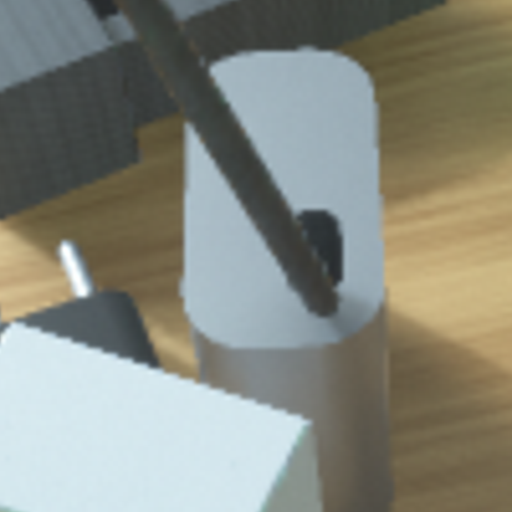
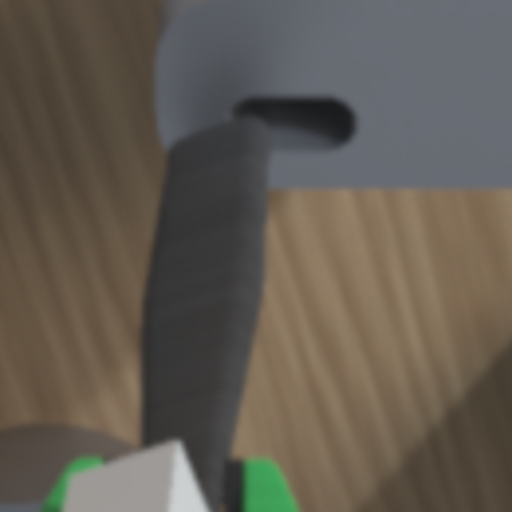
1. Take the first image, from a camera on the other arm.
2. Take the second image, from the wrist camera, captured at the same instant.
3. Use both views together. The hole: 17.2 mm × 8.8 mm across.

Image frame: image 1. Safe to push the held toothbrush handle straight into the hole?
No. Swing the held toothbrush handle's rear end 16.7° to the right, pivoting on its leading end. Turn it 20.0° clockwise, as seen from its rear end. Shift the held toothbrush handle 9.5 mm further from the camera. Then guide it straight in.
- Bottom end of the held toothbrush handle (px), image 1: (322, 296)
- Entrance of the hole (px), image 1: (313, 251)
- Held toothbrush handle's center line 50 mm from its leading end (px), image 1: (184, 71)
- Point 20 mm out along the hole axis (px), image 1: (305, 163)
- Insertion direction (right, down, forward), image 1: [0.04, 0.53, 0.84]
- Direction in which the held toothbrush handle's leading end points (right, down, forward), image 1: [0.32, 0.49, 0.81]
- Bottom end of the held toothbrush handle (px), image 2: (219, 135)
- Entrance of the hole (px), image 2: (291, 124)
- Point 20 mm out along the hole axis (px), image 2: (292, 218)
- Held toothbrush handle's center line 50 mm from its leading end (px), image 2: (204, 285)
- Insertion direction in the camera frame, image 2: [0.00, -0.49, 0.87]
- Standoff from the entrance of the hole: 1.0 mm
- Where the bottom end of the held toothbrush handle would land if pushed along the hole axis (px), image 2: (219, 131)
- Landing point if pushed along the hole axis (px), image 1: (322, 300)
